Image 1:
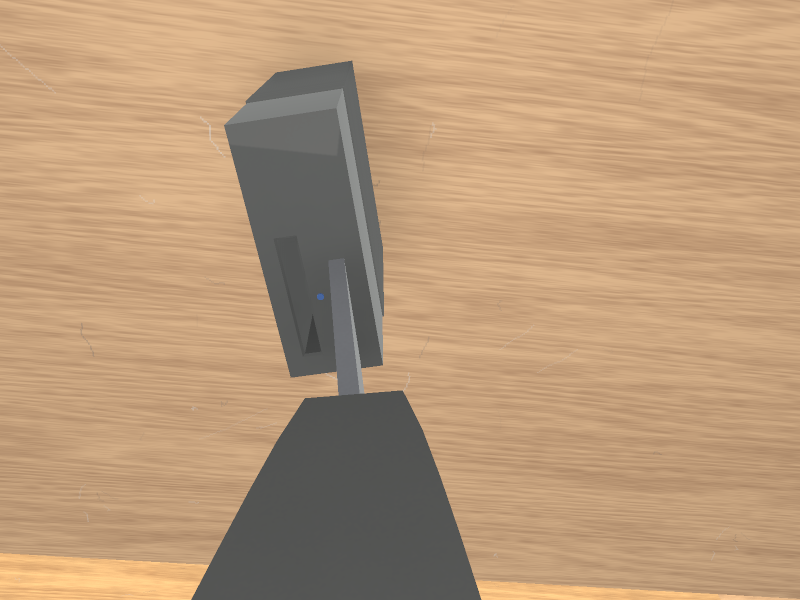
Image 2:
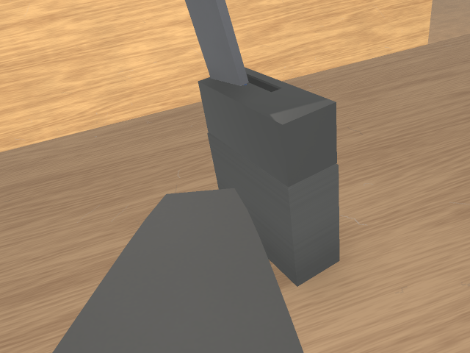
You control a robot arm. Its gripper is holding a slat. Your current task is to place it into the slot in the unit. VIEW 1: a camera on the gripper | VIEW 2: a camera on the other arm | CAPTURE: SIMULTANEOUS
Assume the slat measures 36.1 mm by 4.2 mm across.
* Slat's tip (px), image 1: [345, 313]
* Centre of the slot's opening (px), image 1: [299, 299]
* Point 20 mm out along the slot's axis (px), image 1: [291, 335]
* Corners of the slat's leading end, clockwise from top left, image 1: [328, 260], [343, 257], [360, 360], [346, 362]
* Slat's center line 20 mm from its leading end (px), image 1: [350, 358]
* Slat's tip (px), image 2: [228, 80]
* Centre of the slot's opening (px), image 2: [254, 80]
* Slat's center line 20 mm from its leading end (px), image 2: [216, 41]
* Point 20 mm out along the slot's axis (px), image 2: [249, 41]
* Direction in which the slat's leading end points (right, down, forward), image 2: [0.29, 0.85, 0.45]
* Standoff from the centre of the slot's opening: 2.9 mm
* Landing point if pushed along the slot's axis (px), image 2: [229, 86]
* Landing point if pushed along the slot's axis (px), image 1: [345, 308]
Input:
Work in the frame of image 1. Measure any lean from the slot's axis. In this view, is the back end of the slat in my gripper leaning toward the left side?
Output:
No
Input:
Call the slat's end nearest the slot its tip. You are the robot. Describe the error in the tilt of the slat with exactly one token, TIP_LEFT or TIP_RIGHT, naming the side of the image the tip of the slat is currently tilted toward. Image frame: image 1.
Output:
TIP_LEFT
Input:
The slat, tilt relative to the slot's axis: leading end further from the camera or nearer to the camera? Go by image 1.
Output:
Nearer
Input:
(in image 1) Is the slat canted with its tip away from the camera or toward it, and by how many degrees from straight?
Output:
Tip toward the camera, 6°
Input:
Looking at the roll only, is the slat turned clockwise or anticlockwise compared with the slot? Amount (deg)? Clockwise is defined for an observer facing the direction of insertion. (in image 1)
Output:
Clockwise, 2°
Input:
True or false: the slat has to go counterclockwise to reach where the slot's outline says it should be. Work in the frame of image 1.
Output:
True.
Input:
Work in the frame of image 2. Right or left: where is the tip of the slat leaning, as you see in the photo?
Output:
right
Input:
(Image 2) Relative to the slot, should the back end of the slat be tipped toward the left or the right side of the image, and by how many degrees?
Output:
Toward the right side, 8 degrees
